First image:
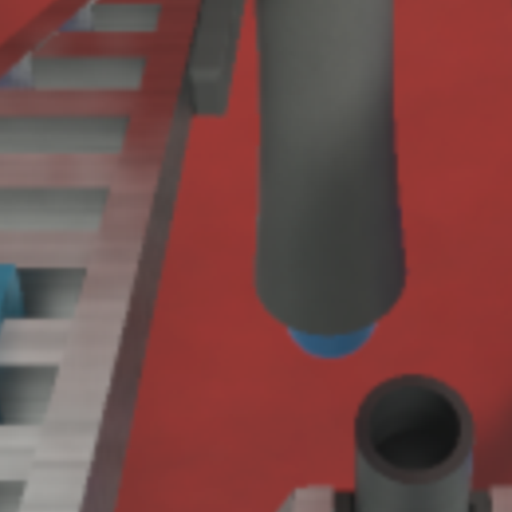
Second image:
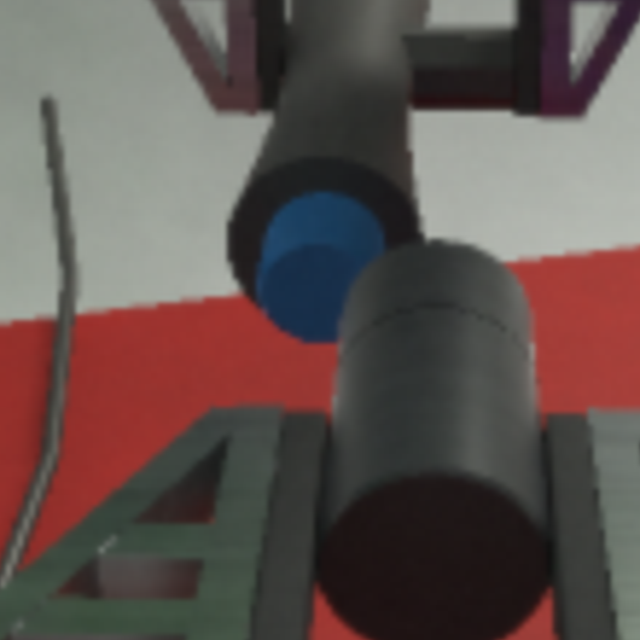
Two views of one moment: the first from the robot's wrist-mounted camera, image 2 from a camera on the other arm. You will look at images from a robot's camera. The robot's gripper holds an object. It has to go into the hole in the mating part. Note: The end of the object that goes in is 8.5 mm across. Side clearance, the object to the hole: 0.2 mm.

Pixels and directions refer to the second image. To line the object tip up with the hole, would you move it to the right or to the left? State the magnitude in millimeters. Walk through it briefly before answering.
Leading end at (318, 294), hole at (436, 324)
Gap along the axis ≈ 10.1 mm
Pushed straight in, it lands at (307, 373)
Its miss has a component of 124.7 px to the left
Scale that way ≈ 16.33 px/mm
Offset = 124.7 / 16.33 = 7.6 mm
Answer: Right, 7.6 mm
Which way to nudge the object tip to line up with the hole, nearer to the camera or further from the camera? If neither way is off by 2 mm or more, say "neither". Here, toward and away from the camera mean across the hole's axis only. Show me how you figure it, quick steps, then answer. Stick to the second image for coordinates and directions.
The second image: leading end at (318, 294), hole at (436, 324)
The first image: leading end at (331, 323), hole at (414, 426)
Let g be the gap along the axis, d the offset away from the second image's camera, and s the offset to the right in the second image
s ≈ -7.6 mm
In the second image it looks 1.9 mm out along the axis: 0.49 g - 0.87 d - 0.06 s = 1.9
In the first image it looks 8.4 mm out along the axis: 0.57 g + 0.81 d + 0.1 s = 8.4
Solving: g = 10.2 mm, d = 4.1 mm
Answer: Nearer
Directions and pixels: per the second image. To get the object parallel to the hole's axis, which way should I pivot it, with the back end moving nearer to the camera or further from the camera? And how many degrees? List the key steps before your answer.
Leading end at (318, 294)
50 mm back along its center line: (354, 38)
If it were straight, that would be at (354, 36)
The difference has a component of 2.0 px further from the camera
At about 10.22 px/mm, that's 2.0 / 10.22 = 0.2 mm
Its back end leans asin(0.2 / 50) = 0° that way
Answer: 0 deg
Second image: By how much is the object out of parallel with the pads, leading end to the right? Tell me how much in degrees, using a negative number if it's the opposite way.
0
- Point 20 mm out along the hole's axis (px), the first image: (418, 282)
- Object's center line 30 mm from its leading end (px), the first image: (326, 75)
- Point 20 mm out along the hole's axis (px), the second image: (438, 185)
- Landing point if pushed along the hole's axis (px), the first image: (333, 393)
